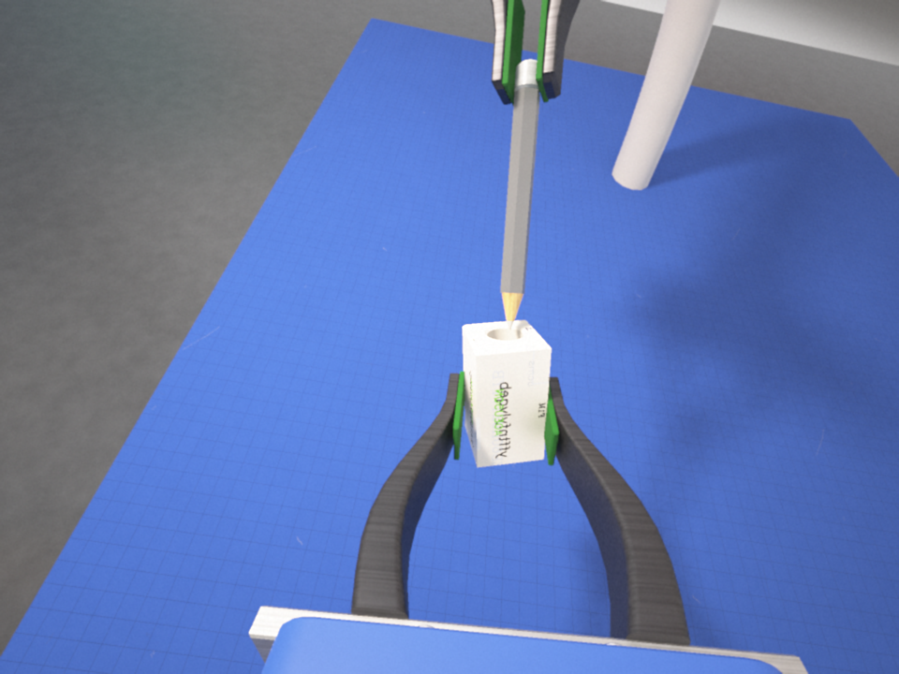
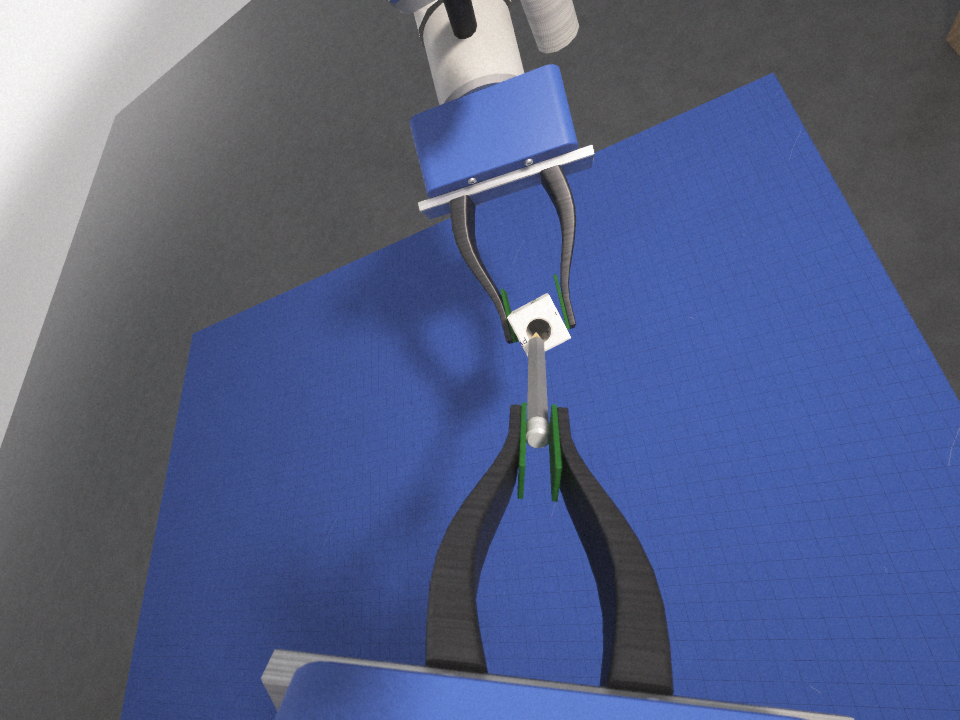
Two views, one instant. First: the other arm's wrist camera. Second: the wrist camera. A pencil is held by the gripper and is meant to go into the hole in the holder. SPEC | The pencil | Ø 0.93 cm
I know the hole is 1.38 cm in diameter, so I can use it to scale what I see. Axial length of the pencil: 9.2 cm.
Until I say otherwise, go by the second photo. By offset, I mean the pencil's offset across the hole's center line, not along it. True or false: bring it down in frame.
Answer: False
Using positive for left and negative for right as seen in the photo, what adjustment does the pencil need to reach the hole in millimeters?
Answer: -1.4 mm
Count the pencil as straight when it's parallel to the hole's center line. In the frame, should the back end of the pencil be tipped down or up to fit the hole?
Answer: up
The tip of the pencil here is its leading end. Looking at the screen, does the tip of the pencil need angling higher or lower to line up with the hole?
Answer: Lower
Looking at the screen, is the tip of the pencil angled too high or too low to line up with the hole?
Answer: Too high
